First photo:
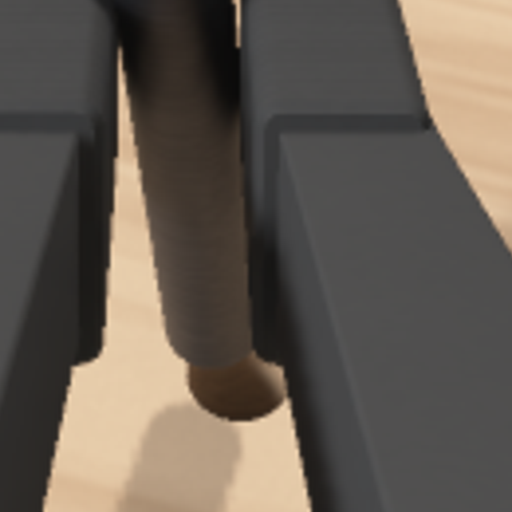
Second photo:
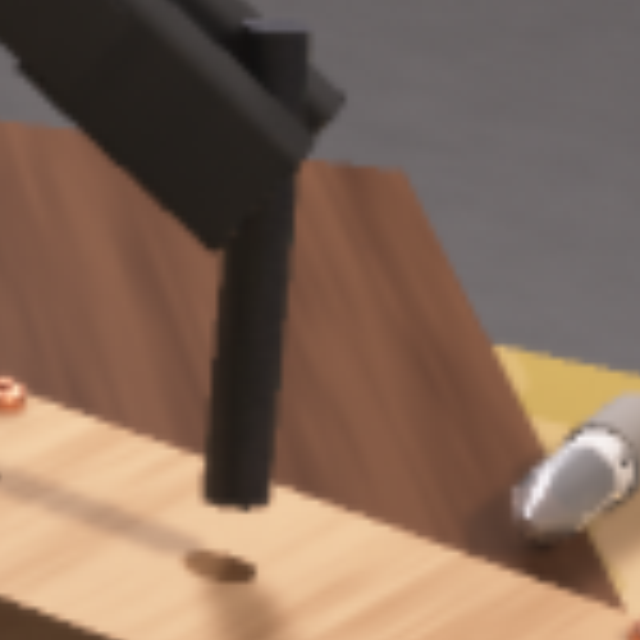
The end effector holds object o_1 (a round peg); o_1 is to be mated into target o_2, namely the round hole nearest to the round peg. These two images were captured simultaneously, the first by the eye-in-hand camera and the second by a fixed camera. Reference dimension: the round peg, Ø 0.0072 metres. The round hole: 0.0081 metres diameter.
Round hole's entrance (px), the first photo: [240, 372]
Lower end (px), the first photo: [213, 321]
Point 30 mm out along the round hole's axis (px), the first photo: [249, 130]
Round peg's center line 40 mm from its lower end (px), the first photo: [176, 24]
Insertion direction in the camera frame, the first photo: [-0.02, 0.73, 0.68]
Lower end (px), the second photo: [235, 500]
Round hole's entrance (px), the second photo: [219, 567]
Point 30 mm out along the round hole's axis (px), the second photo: [271, 296]
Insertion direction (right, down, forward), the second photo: [-0.18, 0.96, 0.22]
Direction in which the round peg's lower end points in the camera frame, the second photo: [-0.09, 0.99, 0.14]
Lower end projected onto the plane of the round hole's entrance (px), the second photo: [223, 560]
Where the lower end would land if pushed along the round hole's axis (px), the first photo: [212, 371]
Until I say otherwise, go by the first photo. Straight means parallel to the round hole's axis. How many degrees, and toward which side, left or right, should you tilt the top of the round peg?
4 degrees, right
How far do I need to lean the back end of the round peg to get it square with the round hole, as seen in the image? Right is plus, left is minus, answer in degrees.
4°
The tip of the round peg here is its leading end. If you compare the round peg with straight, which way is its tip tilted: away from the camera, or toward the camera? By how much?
Away from the camera, 7 degrees
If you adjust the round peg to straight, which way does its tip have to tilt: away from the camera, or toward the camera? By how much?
Toward the camera, 7 degrees
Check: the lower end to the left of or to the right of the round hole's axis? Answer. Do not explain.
Left
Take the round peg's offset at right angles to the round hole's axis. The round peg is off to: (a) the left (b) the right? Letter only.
a
